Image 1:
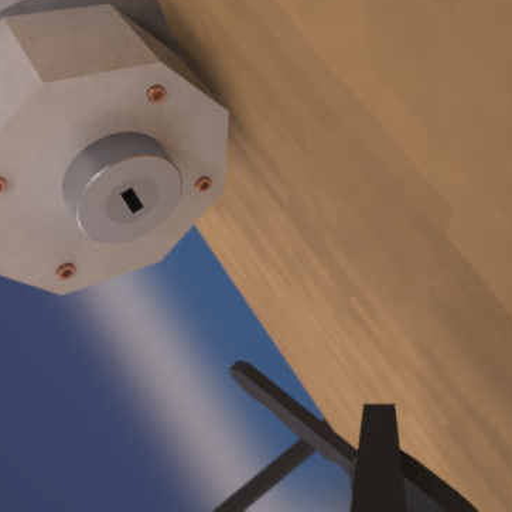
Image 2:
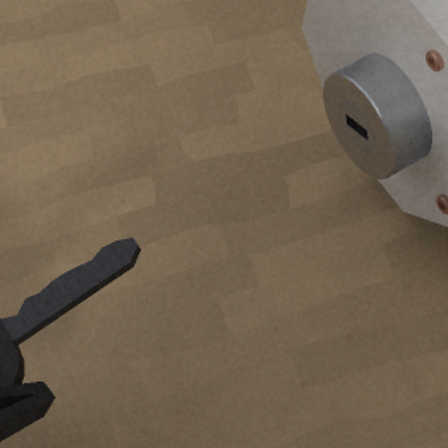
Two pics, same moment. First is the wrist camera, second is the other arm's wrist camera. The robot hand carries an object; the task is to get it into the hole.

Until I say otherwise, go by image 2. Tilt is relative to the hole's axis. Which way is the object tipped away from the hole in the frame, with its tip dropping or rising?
rising
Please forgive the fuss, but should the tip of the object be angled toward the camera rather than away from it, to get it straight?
No
